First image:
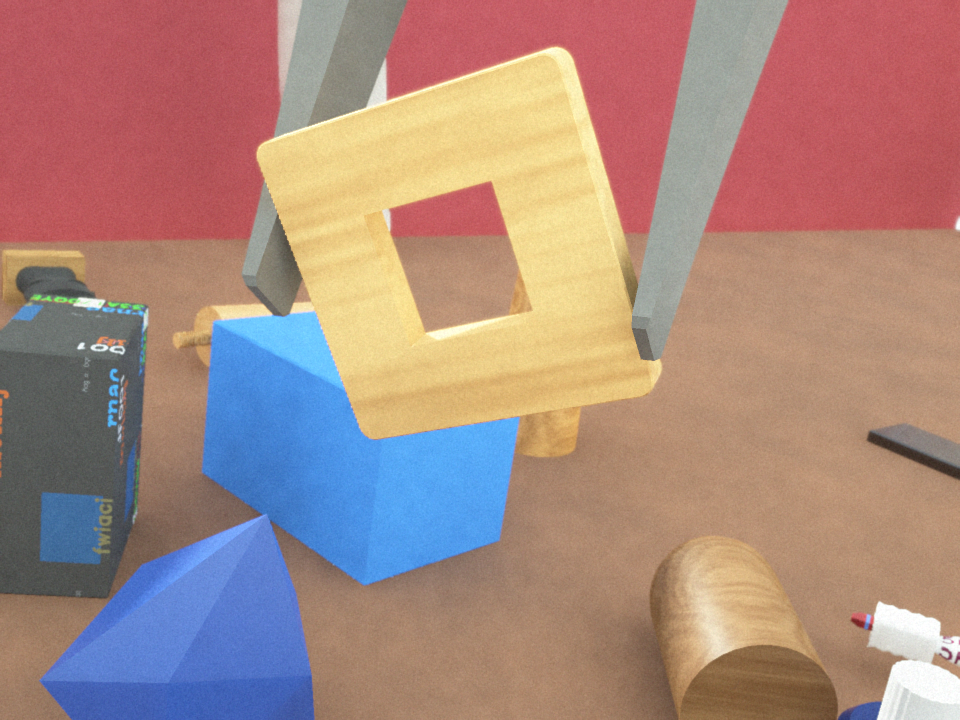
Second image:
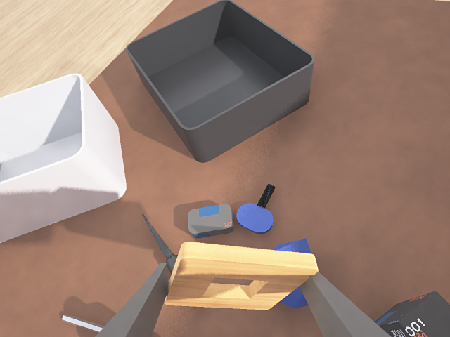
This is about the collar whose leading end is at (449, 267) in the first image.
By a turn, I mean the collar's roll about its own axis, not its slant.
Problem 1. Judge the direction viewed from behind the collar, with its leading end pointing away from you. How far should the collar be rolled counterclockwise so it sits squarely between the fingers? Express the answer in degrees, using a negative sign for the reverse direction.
18
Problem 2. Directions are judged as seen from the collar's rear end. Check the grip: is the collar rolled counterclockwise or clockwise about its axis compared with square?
Clockwise
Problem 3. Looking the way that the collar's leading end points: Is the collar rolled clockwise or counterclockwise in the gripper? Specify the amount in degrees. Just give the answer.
Clockwise, 18°
